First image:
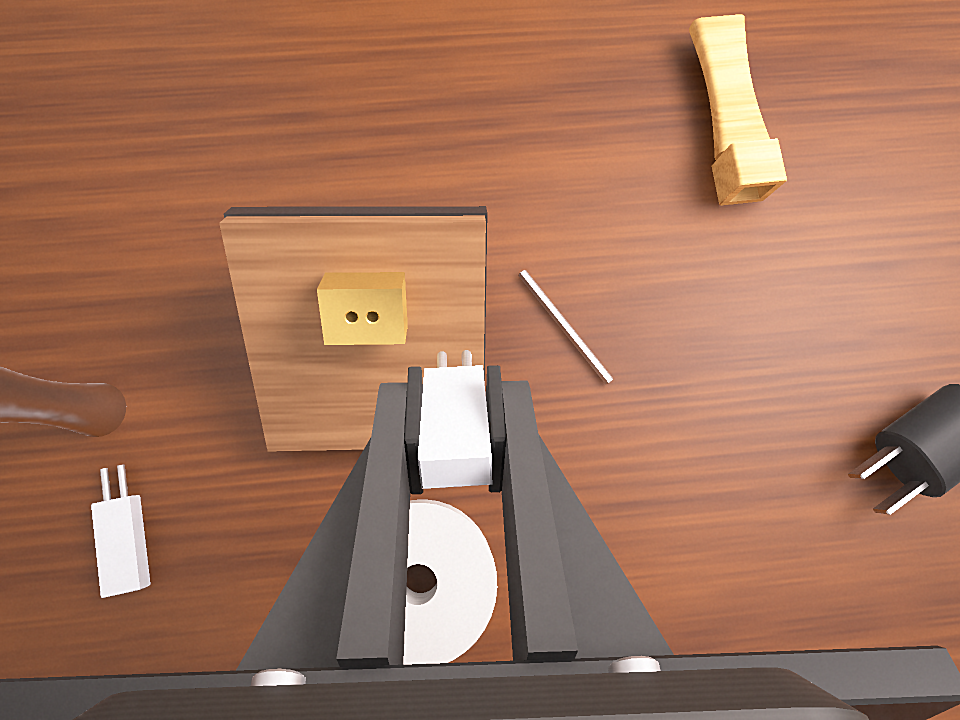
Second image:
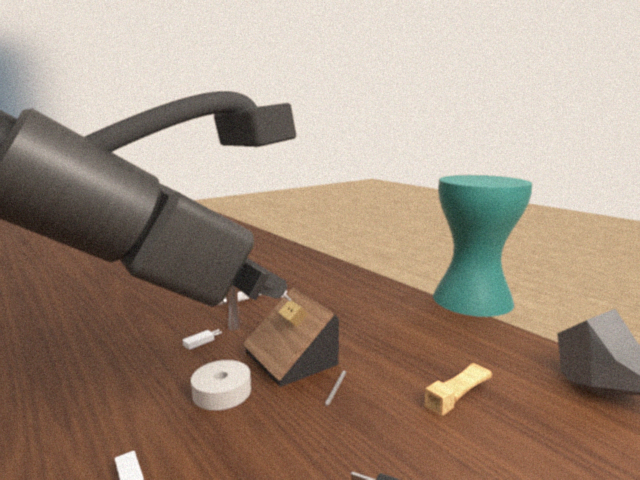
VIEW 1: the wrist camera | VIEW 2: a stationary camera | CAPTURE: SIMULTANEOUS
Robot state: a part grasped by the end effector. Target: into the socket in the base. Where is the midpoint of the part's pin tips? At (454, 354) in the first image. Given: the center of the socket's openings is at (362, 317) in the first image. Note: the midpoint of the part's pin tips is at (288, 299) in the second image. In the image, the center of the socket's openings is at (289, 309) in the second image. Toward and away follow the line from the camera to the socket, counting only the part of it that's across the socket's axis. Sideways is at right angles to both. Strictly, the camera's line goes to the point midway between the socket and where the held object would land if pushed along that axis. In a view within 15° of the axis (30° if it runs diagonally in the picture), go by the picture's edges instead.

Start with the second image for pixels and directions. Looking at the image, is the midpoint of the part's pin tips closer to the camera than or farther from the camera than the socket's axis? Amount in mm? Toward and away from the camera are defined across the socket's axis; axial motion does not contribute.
closer, 22 mm
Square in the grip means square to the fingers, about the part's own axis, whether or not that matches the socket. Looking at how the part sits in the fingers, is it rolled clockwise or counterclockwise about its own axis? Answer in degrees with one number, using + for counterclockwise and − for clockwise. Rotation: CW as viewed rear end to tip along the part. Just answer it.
2.8
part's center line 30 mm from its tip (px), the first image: (455, 443)
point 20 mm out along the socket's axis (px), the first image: (350, 357)
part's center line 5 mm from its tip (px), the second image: (284, 296)
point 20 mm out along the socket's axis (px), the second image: (276, 296)
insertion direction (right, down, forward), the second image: [0.52, 0.65, 0.56]
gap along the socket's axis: 25 mm
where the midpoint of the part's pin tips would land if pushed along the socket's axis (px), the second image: (305, 316)
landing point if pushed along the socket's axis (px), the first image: (453, 305)
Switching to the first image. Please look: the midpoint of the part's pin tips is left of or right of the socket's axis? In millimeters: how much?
right, 22 mm
